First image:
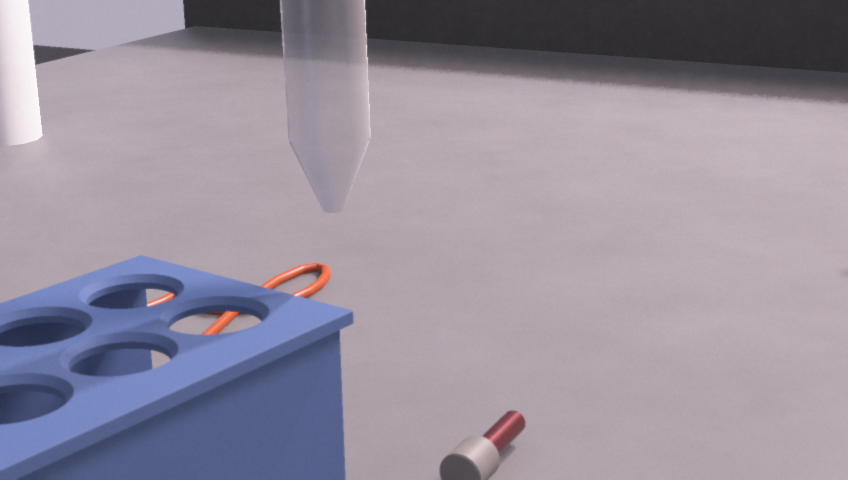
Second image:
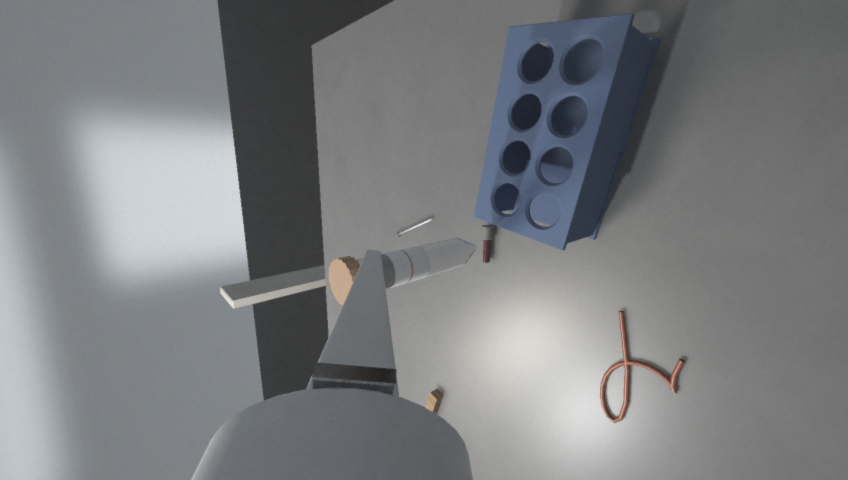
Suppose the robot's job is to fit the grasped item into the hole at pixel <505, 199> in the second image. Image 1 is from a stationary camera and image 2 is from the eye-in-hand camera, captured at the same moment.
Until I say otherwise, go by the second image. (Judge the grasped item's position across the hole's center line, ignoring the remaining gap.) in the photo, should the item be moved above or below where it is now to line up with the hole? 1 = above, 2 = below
1
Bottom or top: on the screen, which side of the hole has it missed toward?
bottom
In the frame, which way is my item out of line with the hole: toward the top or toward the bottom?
bottom
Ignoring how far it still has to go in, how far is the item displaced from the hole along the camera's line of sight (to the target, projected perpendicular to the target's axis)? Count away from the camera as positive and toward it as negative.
+24.7 mm
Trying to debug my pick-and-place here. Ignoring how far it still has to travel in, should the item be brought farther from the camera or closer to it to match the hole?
Closer
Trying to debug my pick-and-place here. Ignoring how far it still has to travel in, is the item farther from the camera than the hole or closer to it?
Farther
